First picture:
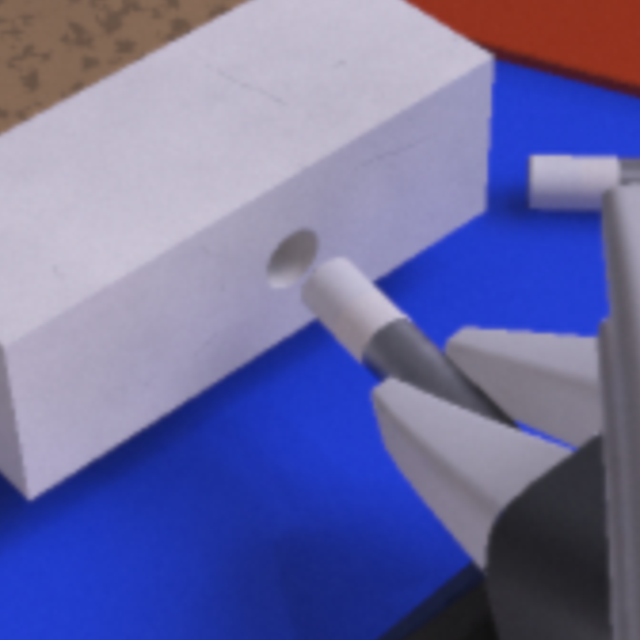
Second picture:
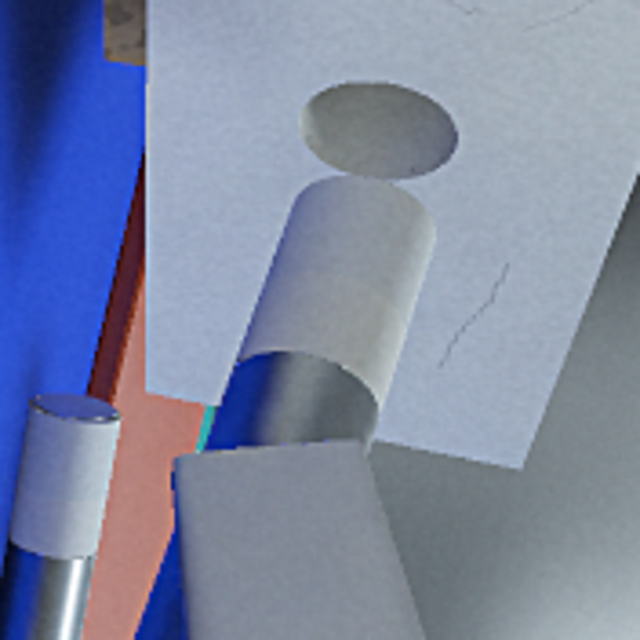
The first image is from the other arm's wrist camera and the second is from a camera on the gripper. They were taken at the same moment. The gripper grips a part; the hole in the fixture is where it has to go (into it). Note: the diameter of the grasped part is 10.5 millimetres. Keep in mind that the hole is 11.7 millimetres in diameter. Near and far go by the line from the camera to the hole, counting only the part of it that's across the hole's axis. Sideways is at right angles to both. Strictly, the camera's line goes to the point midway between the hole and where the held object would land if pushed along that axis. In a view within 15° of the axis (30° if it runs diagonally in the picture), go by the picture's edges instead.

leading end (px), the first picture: x=324, y=281
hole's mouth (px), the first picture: x=292, y=258
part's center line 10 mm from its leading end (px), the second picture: x=328, y=324
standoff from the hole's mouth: 8 mm
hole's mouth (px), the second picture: x=376, y=132
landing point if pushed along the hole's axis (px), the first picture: x=291, y=256
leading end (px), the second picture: x=364, y=221
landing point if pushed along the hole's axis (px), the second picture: x=386, y=132
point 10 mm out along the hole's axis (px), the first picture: x=332, y=289
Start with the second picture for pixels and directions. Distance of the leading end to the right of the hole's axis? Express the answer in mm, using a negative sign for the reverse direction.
1
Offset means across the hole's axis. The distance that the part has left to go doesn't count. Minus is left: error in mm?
1 mm
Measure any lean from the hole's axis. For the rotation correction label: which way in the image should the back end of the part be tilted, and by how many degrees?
Right, 4°
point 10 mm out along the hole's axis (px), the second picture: x=349, y=239
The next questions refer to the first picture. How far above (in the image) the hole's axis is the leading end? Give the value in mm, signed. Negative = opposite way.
0
